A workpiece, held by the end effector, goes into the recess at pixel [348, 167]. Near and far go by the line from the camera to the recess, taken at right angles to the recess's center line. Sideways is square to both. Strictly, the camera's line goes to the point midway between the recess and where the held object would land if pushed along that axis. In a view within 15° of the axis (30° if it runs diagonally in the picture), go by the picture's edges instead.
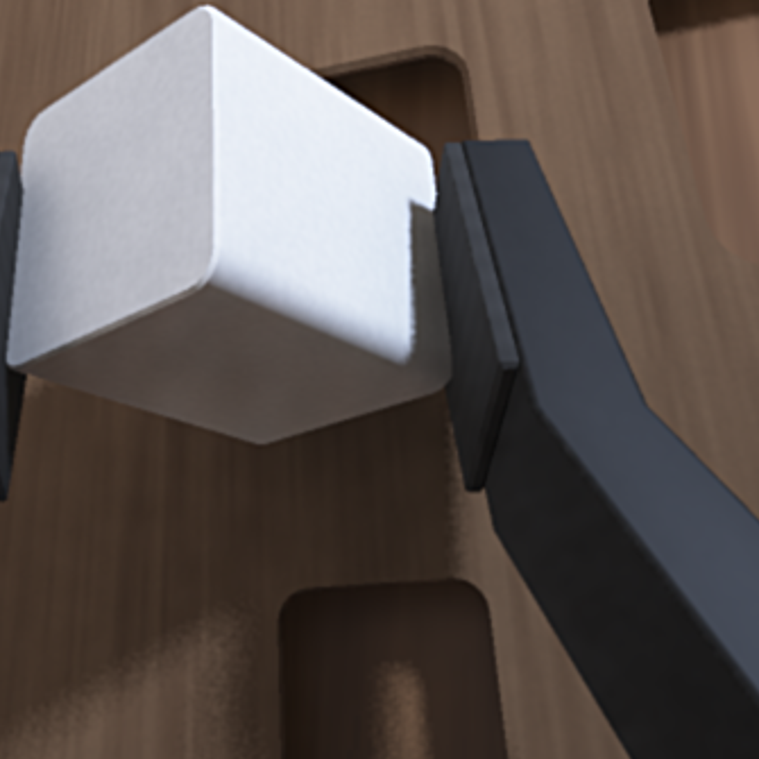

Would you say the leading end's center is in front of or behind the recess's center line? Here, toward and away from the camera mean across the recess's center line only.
in front
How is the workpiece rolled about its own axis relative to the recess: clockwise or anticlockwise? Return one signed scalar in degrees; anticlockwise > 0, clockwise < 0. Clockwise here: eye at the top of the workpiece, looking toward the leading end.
0.7
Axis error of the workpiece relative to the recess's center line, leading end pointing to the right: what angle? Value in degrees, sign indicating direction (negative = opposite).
22.4
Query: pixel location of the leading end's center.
(337, 294)
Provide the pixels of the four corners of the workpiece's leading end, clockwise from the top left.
(241, 226), (429, 136), (463, 385), (246, 450)
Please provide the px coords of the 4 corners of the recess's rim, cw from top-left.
(232, 92), (457, 43), (488, 258), (233, 297)
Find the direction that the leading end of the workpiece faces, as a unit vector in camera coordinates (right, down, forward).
[0.69, 0.36, 0.62]
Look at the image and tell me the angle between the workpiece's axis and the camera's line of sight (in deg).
44.0
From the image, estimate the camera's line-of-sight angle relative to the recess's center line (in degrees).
33.5
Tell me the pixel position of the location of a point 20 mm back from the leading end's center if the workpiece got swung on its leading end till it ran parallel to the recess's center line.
(276, 203)
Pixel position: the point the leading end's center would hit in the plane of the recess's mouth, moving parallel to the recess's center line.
(360, 330)
